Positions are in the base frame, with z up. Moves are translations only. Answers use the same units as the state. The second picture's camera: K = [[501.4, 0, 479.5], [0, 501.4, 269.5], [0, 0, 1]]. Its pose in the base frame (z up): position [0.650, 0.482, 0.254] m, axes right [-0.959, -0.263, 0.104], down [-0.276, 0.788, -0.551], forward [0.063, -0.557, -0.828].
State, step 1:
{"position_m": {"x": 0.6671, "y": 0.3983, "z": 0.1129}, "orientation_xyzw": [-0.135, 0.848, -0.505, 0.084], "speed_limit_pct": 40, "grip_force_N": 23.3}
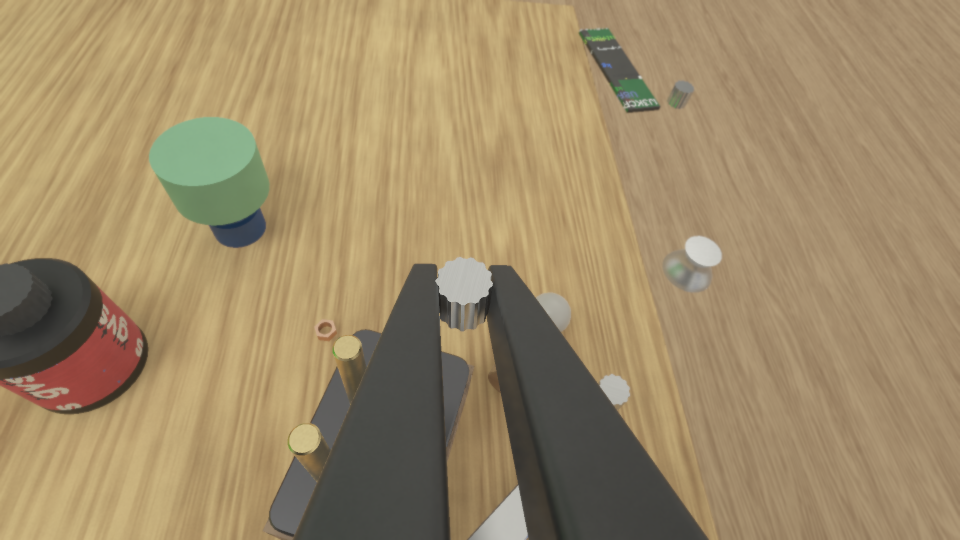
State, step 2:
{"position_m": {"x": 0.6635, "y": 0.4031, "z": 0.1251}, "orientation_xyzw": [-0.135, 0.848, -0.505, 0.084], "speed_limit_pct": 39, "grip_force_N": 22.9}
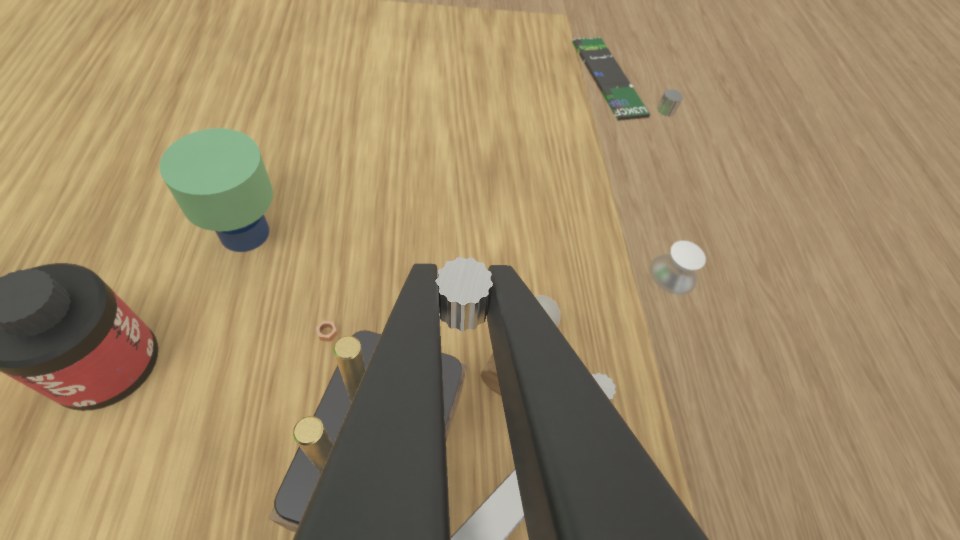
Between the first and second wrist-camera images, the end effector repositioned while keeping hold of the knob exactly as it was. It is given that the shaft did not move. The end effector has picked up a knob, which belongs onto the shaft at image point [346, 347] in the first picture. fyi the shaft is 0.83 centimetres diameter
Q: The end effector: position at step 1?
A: {"x": 0.6671, "y": 0.3983, "z": 0.1129}
